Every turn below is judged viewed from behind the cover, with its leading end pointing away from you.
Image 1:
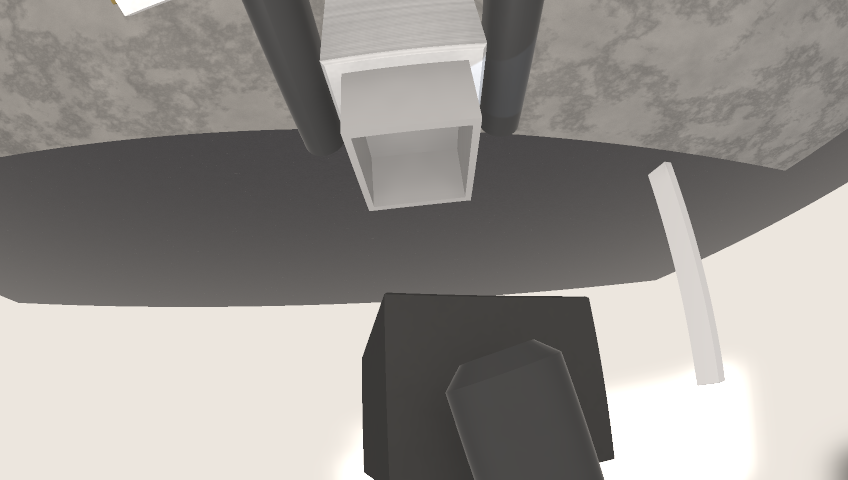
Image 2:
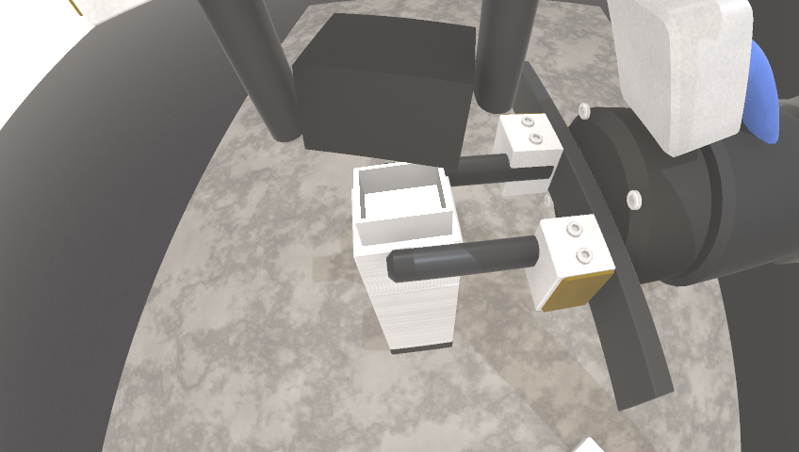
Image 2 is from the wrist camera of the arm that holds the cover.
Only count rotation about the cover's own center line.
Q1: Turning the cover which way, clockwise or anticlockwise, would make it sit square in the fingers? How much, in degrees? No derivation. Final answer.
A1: Anticlockwise, 15°

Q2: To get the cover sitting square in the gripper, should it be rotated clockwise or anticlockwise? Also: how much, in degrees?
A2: Anticlockwise, 15°
